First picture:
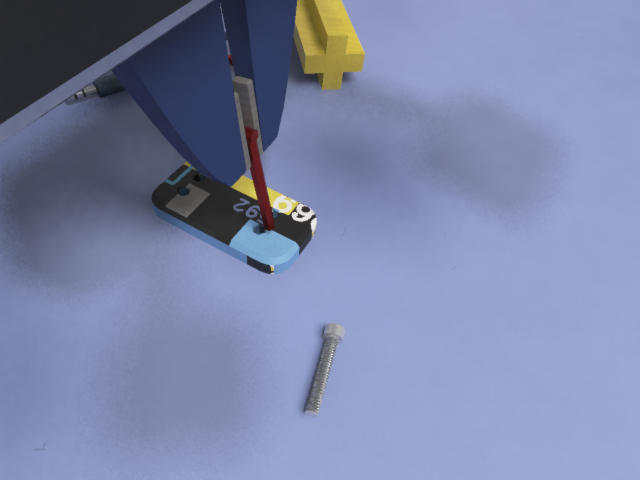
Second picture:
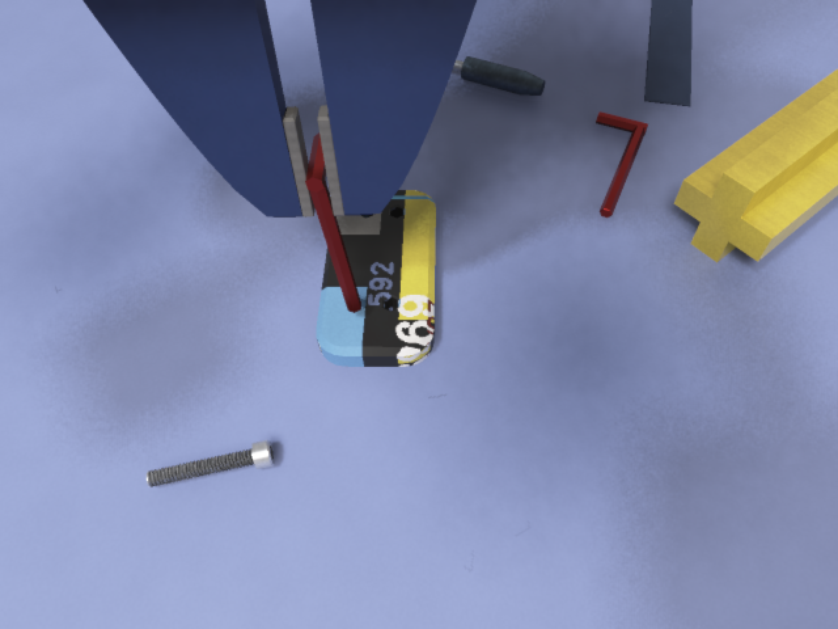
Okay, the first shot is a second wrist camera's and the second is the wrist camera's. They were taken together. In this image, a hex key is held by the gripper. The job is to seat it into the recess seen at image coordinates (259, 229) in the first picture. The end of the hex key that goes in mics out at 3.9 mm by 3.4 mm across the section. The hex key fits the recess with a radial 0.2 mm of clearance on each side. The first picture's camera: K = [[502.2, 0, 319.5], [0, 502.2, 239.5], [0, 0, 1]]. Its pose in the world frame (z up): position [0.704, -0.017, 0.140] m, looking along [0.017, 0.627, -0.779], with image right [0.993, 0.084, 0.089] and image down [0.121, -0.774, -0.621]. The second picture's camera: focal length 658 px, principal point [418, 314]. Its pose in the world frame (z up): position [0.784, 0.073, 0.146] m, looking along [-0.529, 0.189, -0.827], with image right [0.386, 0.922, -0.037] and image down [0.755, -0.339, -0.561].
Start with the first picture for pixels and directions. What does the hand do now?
Swing the hex key's back end 8.7° to the right, pivoting on its lower end. Move the hex key 3.6 mm to the left and 2.3 mm away from the viewer. Then push it straight in.
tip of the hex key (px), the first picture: [269, 227]
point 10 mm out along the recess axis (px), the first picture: [258, 209]
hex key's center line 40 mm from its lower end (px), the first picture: [248, 135]
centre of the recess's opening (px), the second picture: [358, 302]
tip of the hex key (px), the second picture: [355, 308]
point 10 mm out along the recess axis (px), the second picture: [353, 279]
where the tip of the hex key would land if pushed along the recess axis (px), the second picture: [356, 316]
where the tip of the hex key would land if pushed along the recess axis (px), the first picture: [269, 234]
